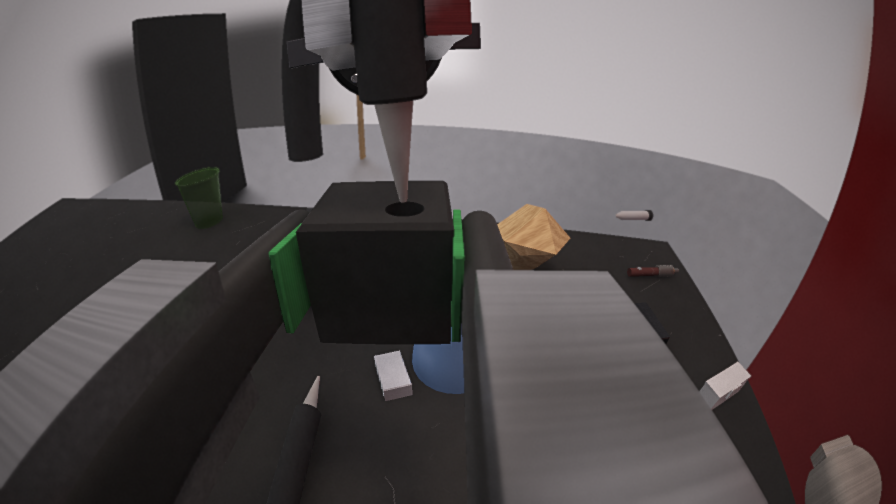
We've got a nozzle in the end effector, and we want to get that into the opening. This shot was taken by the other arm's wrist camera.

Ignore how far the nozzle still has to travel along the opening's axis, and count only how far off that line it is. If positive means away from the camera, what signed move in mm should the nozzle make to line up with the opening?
-2.2 mm

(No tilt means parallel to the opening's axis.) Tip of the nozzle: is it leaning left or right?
Right.

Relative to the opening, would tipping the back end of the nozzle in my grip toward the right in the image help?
Yes
